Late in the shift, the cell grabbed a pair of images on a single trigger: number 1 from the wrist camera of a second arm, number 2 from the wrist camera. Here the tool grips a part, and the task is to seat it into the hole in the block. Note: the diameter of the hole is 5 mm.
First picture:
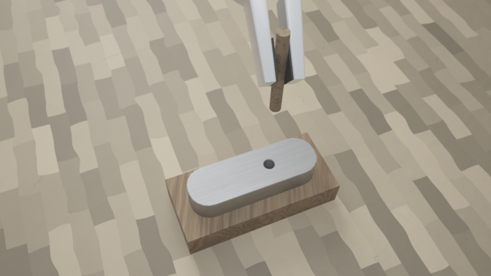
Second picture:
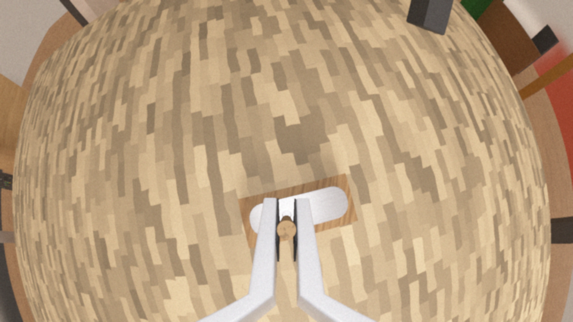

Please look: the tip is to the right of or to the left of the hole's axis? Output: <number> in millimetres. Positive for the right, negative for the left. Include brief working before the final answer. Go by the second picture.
Tip at [286, 220], hole at [286, 215]
Gap along the axis ≈ 38.0 mm
Pushed straight in, it lands at [286, 216]
Its miss has a component of 0.3 px to the left
Scale that way ≈ 1.69 px/mm
Offset = 0.3 / 1.69 = 0.2 mm
Answer: -0.2
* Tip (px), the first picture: [275, 107]
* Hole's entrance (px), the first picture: [269, 164]
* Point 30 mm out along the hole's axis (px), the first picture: [273, 122]
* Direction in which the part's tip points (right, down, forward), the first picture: [-0.02, 0.59, 0.80]
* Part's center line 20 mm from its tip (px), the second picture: [286, 224]
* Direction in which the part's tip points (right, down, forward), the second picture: [0.00, 0.22, 0.98]
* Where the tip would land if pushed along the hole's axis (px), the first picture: [269, 161]
